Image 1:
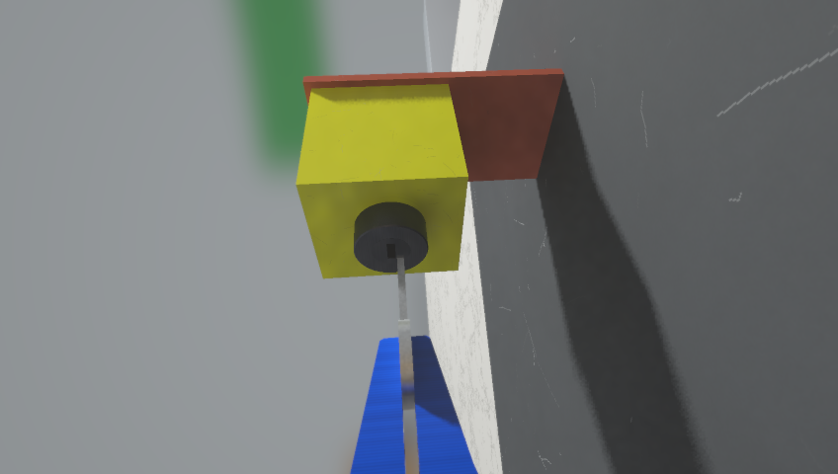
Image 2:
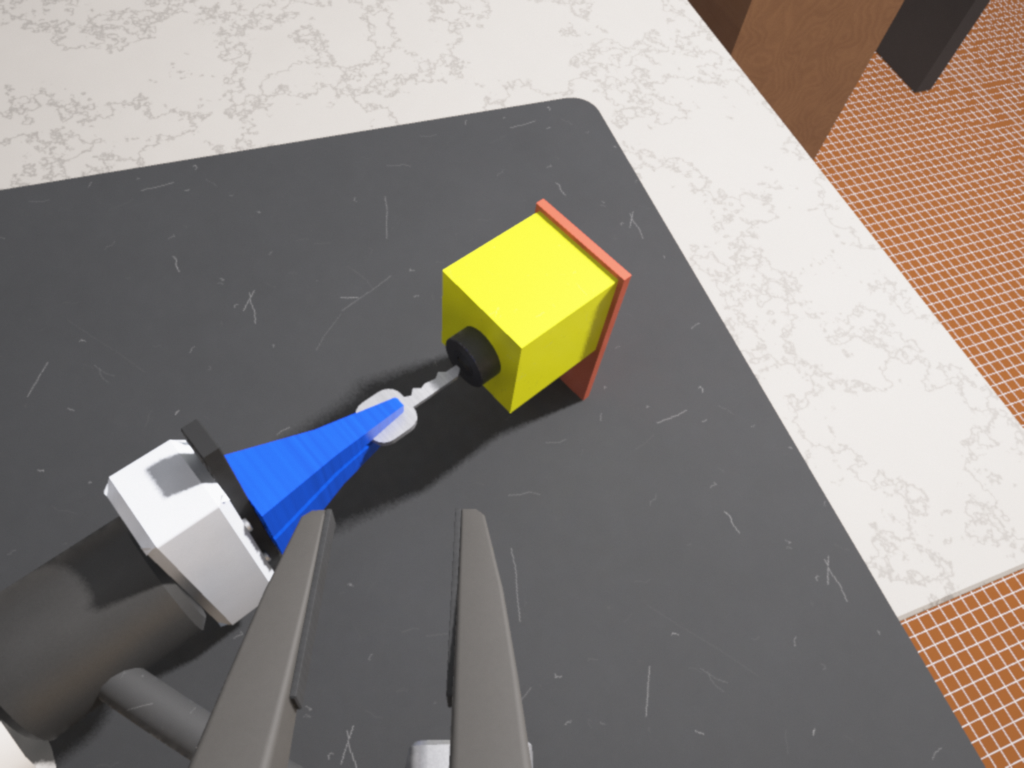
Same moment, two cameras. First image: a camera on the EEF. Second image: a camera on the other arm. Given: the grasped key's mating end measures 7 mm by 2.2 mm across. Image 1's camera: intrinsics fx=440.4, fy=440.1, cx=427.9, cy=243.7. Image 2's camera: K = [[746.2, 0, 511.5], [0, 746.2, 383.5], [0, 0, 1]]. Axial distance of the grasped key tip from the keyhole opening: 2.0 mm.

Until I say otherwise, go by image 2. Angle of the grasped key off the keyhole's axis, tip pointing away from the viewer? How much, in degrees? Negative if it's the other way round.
0
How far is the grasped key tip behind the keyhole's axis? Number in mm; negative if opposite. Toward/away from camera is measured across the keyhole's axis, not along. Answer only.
+3
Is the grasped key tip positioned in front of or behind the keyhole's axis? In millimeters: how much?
3 mm behind
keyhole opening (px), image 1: [391, 251]
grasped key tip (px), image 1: [400, 257]
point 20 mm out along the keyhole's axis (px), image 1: [393, 302]
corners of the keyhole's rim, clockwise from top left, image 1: [386, 243], [394, 243], [395, 257], [387, 258]
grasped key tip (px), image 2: [457, 368]
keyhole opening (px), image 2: [463, 363]
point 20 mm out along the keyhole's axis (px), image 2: [426, 388]
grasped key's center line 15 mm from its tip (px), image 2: [430, 386]
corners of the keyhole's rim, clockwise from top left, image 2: [457, 355], [469, 367], [468, 371], [457, 359]
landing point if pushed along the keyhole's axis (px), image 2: [461, 365]
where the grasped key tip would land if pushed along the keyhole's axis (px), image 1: [400, 252]
